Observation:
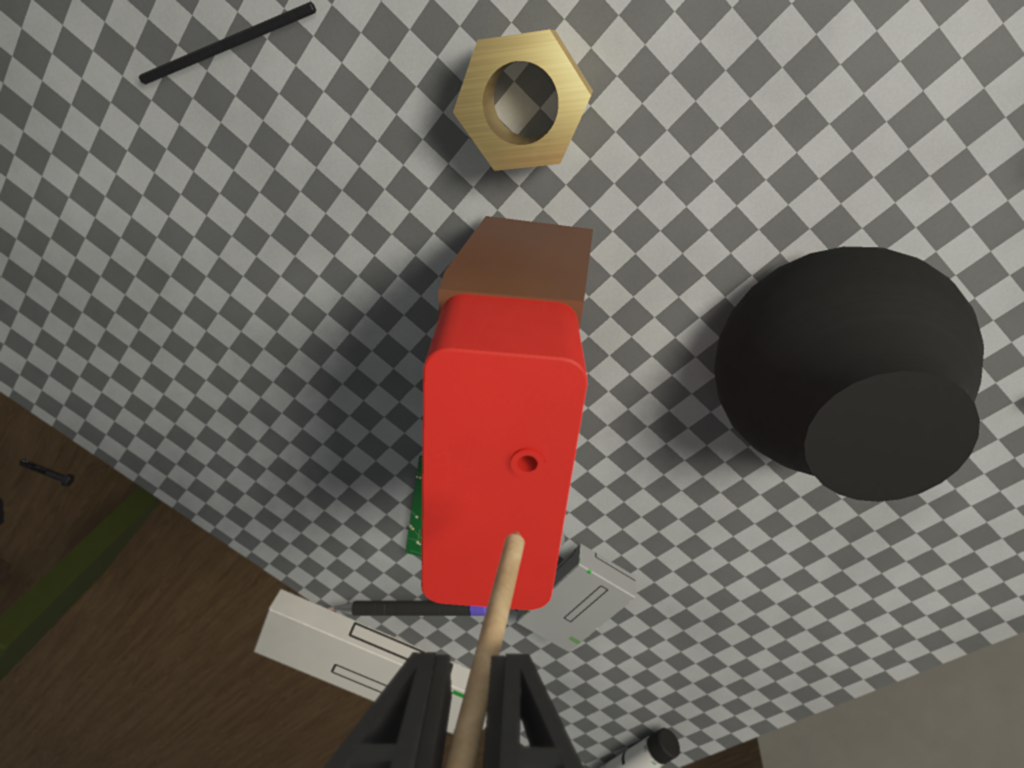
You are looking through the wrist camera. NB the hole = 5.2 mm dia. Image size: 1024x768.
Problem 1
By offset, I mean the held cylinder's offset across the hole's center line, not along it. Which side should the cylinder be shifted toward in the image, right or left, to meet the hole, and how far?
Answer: Right, 2 mm
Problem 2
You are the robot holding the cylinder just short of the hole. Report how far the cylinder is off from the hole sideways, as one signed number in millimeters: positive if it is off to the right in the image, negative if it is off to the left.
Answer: -2 mm
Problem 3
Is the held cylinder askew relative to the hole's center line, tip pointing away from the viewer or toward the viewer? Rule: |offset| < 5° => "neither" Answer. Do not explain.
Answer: neither
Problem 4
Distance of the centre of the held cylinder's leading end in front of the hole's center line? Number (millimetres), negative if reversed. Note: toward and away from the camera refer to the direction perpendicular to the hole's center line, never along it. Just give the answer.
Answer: 0
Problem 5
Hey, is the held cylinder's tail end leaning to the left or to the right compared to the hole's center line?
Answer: Left
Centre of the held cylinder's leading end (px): [516, 533]
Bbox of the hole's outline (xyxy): [517, 455, 537, 472]
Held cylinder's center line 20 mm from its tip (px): [498, 608]
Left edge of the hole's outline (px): [517, 463]
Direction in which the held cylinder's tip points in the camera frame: [0.18, -0.49, 0.85]
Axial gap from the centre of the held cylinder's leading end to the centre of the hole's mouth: 24 mm
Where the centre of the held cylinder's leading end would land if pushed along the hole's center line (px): [518, 464]
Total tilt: 9°
